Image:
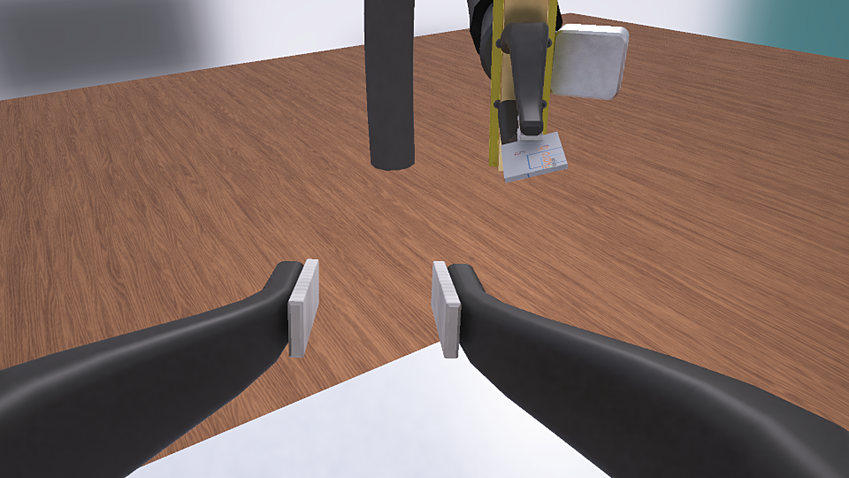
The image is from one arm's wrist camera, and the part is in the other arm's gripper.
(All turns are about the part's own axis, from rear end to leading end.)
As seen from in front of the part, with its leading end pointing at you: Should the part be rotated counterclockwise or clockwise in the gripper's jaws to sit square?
clockwise
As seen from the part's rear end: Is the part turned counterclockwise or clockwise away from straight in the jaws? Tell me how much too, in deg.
clockwise, 15 degrees
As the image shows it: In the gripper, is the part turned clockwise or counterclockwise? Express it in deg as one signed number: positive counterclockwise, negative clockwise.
15
